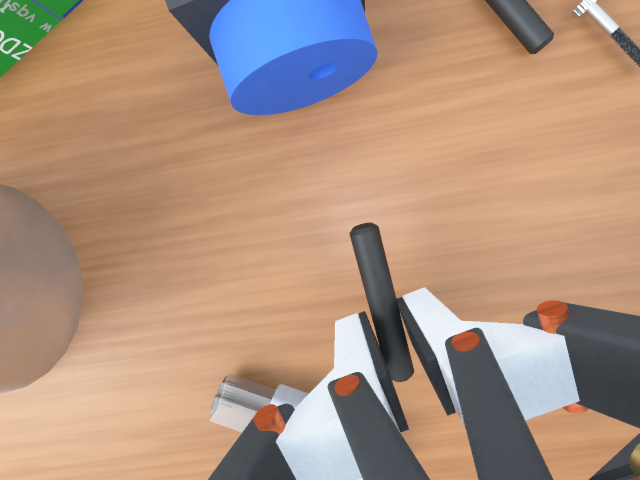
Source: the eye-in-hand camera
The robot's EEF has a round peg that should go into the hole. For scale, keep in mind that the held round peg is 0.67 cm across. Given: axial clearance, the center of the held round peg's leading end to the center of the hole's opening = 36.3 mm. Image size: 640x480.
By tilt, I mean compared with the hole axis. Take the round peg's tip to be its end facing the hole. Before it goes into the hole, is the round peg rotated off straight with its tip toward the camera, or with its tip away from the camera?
It's rotated with its tip toward the camera.

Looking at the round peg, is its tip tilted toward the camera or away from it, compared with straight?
toward

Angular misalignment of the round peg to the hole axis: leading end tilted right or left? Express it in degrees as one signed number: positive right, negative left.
4

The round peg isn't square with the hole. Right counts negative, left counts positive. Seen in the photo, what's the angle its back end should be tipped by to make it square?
-4°

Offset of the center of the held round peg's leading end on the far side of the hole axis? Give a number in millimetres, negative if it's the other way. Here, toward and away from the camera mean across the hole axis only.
-2.8

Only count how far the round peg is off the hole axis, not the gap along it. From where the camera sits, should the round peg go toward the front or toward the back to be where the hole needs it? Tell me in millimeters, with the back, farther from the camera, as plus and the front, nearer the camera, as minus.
+2.8 mm

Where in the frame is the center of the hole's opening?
[323, 71]

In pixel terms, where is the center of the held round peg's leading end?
[362, 226]

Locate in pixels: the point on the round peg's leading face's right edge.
[373, 223]

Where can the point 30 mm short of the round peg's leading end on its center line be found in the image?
[393, 343]

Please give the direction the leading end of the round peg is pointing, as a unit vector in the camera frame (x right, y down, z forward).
[-0.27, -0.93, -0.24]

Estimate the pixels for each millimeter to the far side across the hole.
1.6

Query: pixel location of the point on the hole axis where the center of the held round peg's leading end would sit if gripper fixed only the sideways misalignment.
[373, 222]

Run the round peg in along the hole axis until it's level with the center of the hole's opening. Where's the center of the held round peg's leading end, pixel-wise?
[311, 71]
